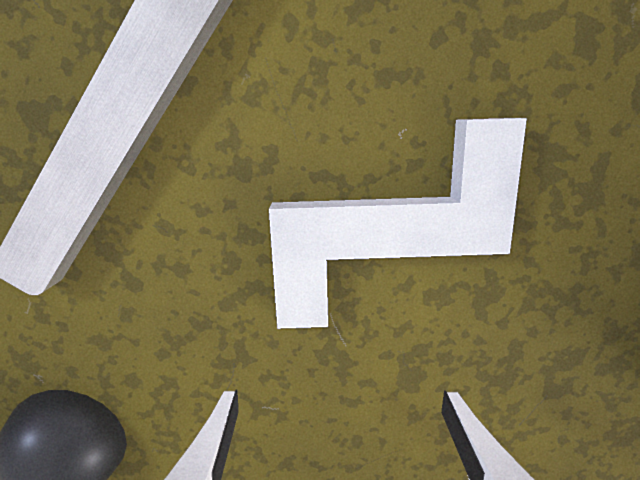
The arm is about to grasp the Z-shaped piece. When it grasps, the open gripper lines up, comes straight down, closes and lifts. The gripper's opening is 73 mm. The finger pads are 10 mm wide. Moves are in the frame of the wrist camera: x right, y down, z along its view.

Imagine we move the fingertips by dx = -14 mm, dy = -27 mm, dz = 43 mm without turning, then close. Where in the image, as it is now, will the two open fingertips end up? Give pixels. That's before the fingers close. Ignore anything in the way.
(226, 303) and (383, 305)

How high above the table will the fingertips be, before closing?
5 mm

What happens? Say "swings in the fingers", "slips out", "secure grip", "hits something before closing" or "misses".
secure grip

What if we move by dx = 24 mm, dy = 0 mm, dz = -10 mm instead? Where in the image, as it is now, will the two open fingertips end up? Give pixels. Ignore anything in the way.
(303, 412) and (522, 413)

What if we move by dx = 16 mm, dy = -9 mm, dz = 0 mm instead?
(282, 376) and (486, 377)

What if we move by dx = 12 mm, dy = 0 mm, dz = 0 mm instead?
(270, 399) and (474, 400)

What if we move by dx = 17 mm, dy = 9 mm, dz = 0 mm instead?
(286, 424) and (490, 425)

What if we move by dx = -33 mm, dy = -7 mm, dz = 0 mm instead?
(145, 380) and (350, 381)

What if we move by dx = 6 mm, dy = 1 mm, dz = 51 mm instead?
(271, 360) and (421, 361)

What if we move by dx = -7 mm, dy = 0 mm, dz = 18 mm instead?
(229, 382) and (410, 383)
